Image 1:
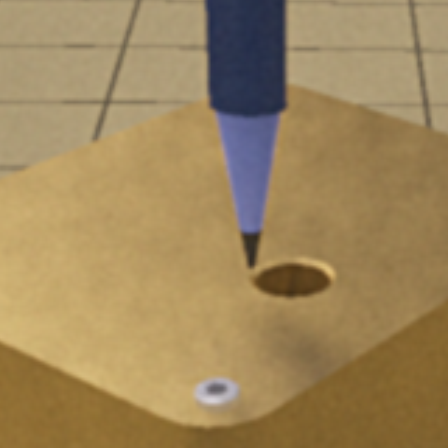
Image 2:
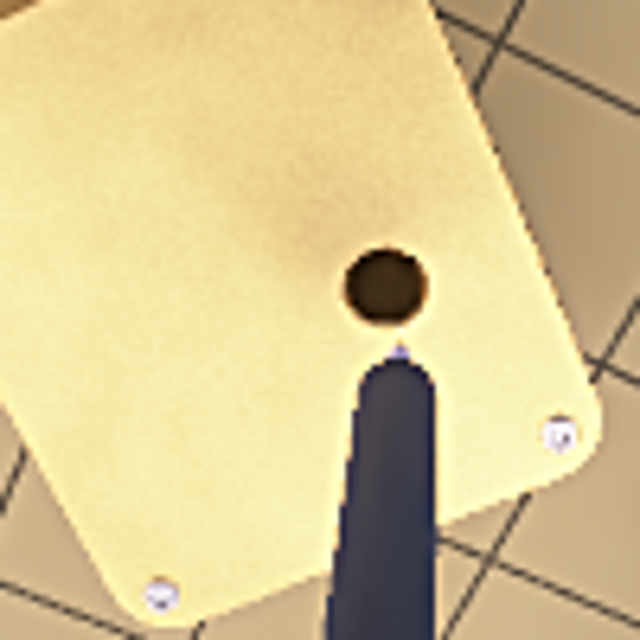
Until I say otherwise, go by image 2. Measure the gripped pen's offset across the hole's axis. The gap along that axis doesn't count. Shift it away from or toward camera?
Toward
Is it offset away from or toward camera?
Away
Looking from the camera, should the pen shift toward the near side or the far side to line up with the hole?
Near side
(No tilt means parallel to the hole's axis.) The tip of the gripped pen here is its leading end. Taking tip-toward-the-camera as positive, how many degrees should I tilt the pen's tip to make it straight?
4.2 degrees
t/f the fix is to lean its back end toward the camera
false
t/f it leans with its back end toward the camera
true
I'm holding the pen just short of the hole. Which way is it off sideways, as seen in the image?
Right.
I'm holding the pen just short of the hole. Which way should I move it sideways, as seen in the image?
Left.
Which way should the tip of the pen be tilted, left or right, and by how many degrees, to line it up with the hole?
Left, 3.3 degrees
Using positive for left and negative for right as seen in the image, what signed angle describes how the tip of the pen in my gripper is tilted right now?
-3.3°
